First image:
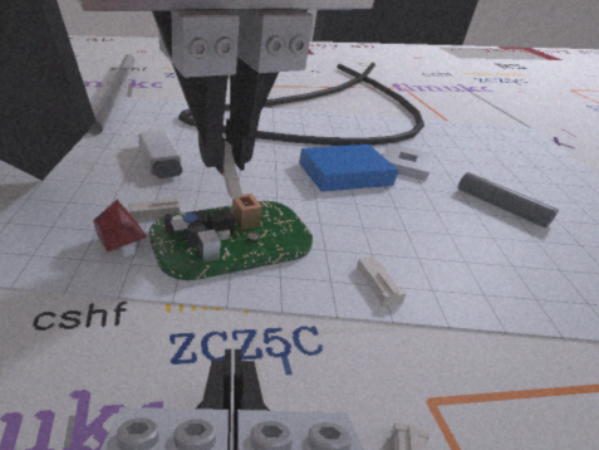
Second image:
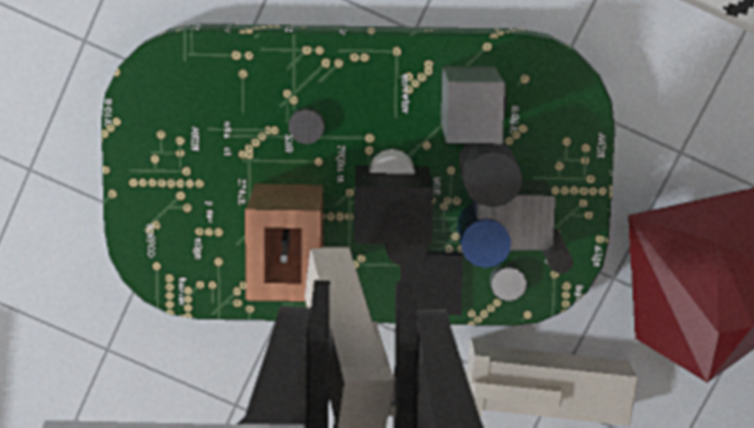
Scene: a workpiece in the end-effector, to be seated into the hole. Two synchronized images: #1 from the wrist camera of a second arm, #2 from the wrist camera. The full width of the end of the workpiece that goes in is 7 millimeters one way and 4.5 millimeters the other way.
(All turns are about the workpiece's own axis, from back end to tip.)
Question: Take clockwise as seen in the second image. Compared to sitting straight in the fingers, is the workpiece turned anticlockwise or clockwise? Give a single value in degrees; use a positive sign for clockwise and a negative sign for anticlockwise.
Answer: 6
